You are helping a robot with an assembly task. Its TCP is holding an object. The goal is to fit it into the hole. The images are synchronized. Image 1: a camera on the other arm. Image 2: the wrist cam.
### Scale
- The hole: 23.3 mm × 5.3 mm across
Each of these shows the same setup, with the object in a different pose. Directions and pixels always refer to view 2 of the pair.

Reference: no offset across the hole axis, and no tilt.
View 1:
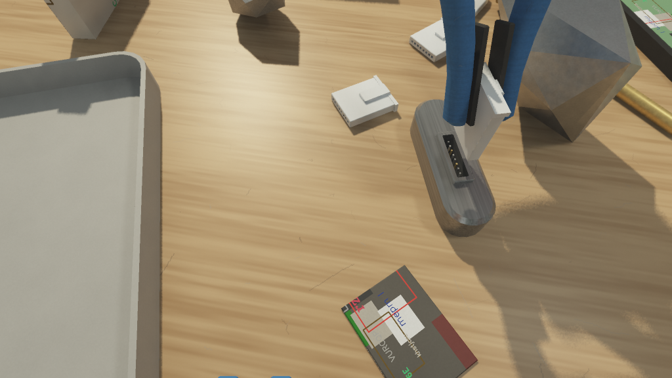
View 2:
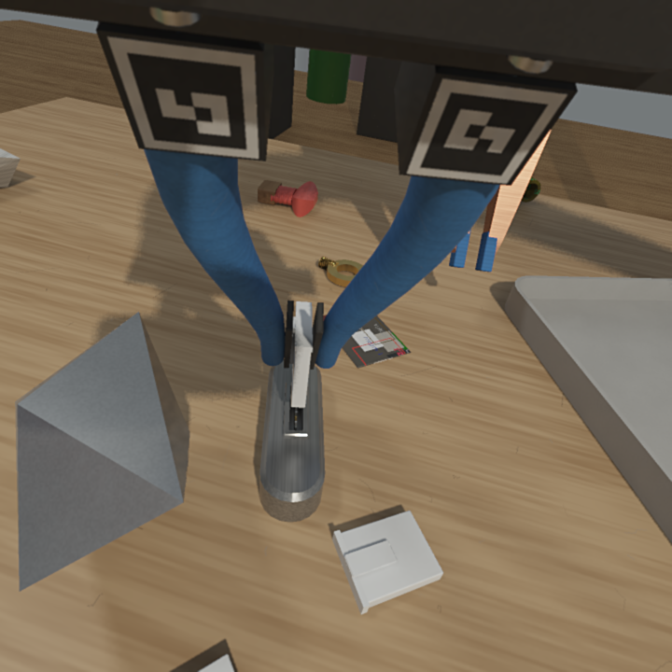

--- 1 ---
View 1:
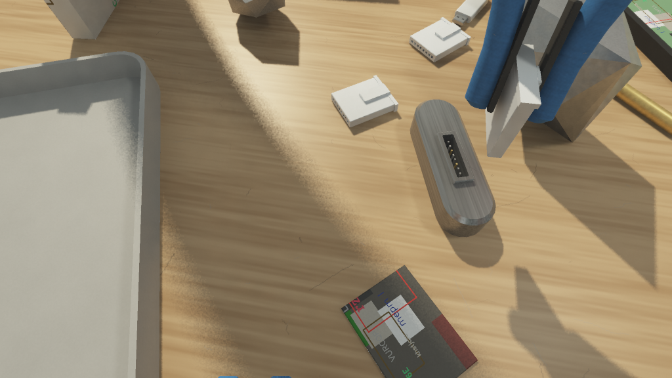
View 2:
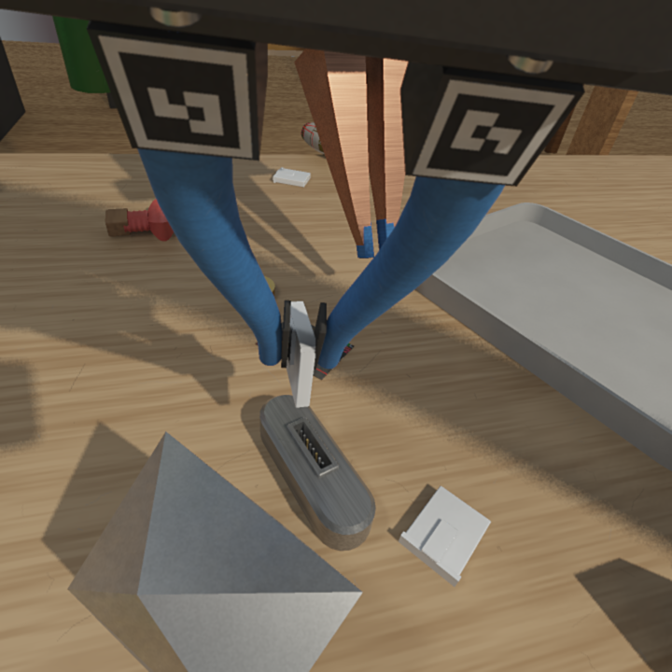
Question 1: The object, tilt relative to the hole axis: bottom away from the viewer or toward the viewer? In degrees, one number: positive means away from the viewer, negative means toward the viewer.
-1.9
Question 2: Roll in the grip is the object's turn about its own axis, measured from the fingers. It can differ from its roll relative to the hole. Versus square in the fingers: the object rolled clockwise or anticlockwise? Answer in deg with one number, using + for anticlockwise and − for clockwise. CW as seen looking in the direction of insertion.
11.5
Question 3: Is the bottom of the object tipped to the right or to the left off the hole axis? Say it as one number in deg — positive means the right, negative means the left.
-1.5
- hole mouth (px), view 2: [312, 444]
